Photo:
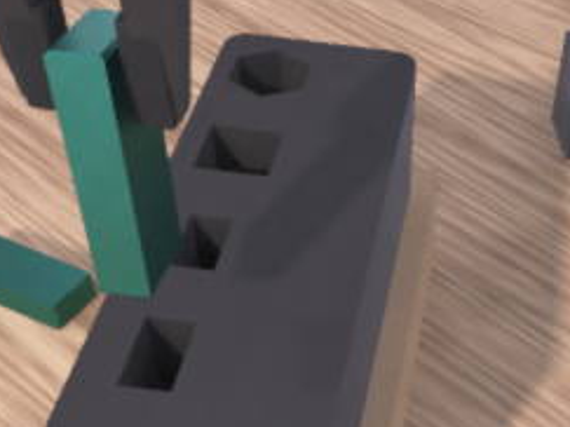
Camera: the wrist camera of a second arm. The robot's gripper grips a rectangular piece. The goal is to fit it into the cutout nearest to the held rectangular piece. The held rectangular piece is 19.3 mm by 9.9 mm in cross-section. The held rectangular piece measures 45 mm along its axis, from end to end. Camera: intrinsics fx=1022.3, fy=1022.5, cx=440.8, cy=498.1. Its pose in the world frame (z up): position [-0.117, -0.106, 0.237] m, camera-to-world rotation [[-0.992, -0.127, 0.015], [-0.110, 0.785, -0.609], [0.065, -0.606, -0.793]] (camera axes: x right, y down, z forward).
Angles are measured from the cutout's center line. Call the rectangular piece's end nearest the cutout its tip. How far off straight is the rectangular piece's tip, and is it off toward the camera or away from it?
7°, toward the camera
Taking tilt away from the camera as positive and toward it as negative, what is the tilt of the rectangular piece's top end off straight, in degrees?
+7°
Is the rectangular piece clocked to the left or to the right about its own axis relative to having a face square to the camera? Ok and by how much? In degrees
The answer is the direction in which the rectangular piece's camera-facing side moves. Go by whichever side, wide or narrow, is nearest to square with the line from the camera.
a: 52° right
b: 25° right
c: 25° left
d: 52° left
c
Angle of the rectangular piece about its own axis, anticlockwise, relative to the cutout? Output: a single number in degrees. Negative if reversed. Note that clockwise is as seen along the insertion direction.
-1
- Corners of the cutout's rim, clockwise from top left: [145, 316], [197, 323], [171, 392], [116, 385]
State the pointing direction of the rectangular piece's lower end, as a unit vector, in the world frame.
[-0.04, 0.12, -0.99]
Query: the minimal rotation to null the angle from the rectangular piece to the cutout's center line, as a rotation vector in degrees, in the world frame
[-7, -2, 0]
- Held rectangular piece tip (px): [143, 269]
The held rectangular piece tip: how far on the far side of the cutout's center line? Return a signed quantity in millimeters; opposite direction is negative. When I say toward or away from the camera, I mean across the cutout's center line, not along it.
1
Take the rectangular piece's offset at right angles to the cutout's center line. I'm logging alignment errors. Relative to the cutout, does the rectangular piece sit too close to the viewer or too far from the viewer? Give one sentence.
It sits too far from the viewer.
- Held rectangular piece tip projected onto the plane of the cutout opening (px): [159, 348]
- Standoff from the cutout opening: 21 mm
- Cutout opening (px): [157, 353]
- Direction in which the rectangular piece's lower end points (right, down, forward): [-0.04, 0.70, 0.71]
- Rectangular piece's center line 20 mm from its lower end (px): [123, 174]
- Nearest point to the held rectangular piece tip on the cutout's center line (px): [141, 274]
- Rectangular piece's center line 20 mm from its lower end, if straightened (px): [124, 182]
